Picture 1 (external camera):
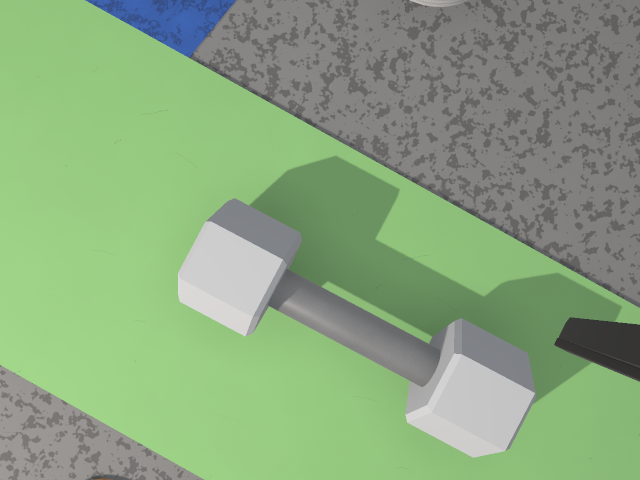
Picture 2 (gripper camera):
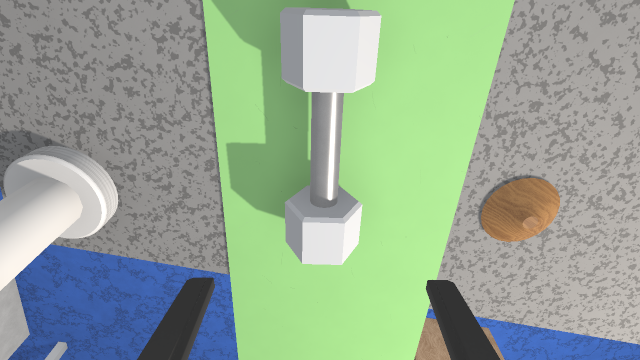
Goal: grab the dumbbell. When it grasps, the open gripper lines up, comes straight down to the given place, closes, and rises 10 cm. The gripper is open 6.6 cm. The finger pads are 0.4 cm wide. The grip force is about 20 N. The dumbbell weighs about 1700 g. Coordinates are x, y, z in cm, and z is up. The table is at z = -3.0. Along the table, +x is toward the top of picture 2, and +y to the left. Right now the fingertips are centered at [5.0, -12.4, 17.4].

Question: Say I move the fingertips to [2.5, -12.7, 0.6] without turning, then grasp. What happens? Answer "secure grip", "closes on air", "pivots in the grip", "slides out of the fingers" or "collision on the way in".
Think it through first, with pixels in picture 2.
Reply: Open fingertips: [284, 149] and [368, 149]
Their height above the table: 3.6 cm
Way in: clear.
The fingers overlap it by 0.6 cm from their tips.
They meet a corner or a slope.
That's too steep for friction to hold.
Answer: slides out of the fingers
